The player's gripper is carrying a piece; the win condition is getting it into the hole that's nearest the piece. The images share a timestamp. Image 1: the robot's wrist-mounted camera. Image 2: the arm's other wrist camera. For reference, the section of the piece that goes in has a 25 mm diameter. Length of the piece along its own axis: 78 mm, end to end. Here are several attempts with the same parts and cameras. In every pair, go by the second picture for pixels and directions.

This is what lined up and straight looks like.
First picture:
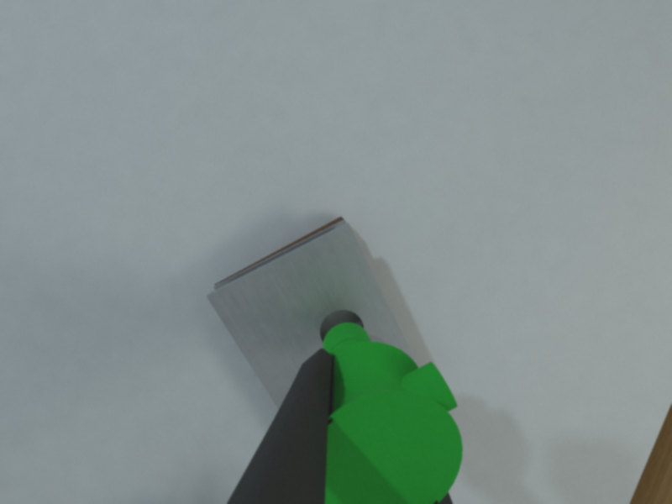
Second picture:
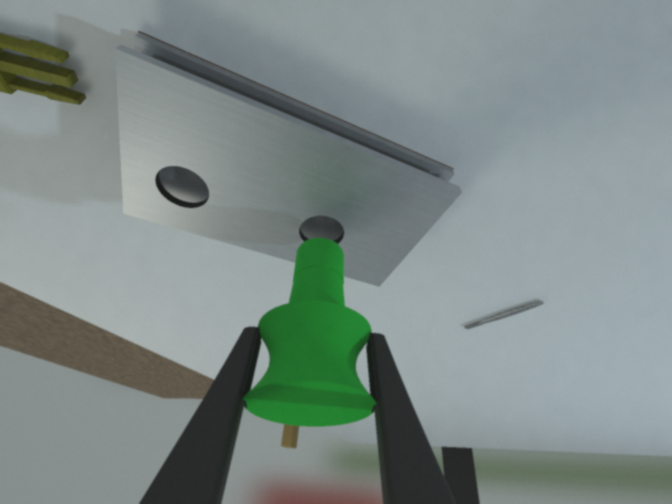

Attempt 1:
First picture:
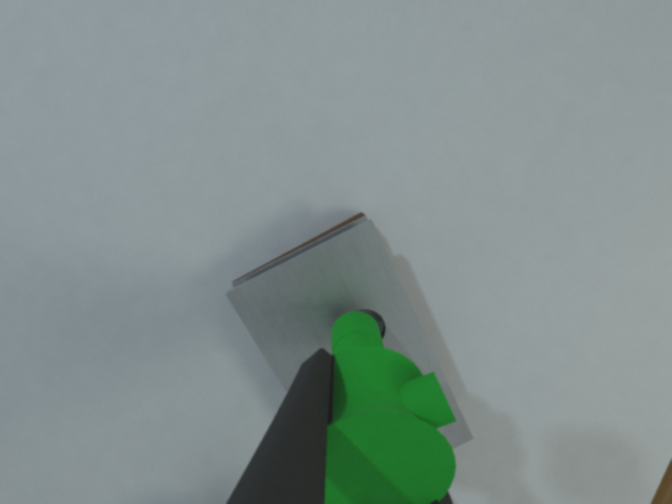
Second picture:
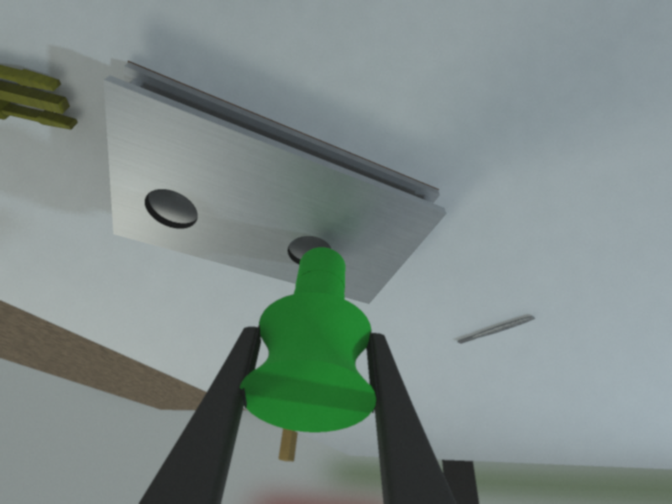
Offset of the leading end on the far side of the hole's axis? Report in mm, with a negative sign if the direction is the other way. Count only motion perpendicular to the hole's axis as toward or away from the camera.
-1

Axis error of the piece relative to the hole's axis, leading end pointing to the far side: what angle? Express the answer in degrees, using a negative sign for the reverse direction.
+8
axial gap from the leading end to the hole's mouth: 10 mm

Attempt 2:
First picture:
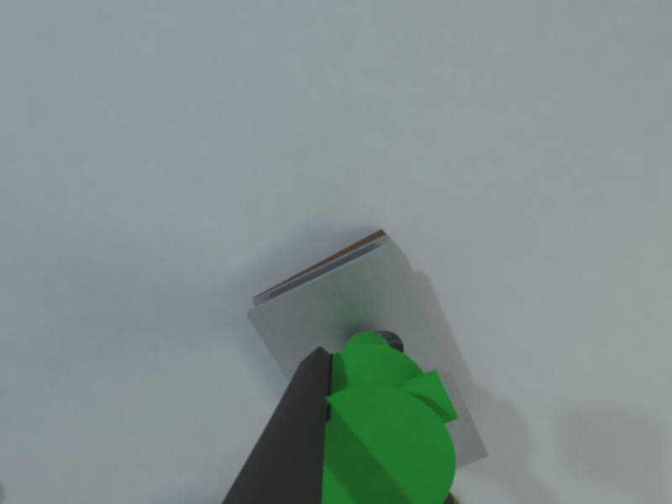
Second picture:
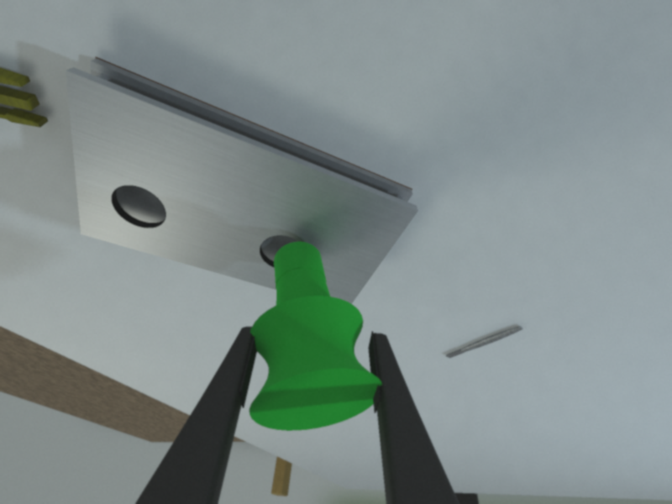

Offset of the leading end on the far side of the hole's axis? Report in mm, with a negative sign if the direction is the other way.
-5
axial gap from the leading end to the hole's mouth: 8 mm
